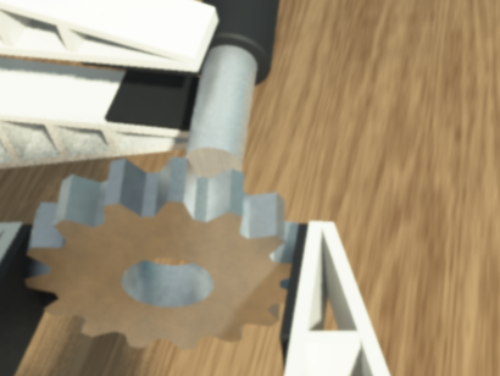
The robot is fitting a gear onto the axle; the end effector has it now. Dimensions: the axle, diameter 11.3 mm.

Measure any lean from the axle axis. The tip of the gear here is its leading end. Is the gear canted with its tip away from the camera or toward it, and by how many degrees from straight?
Tip away from the camera, 3°

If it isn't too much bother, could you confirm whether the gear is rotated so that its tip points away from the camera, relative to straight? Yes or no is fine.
Yes

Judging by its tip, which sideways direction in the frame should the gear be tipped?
Right

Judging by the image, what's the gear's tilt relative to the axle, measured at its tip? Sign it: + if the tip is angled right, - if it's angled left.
-4°

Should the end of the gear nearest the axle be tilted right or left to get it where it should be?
right

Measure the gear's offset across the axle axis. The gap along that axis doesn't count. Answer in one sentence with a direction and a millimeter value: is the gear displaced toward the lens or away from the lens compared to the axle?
It is displaced 15 mm toward the lens.

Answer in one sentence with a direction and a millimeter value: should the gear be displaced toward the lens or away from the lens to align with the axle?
It should be displaced 15 mm away from the lens.

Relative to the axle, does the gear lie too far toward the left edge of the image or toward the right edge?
It lies too far toward the left edge.
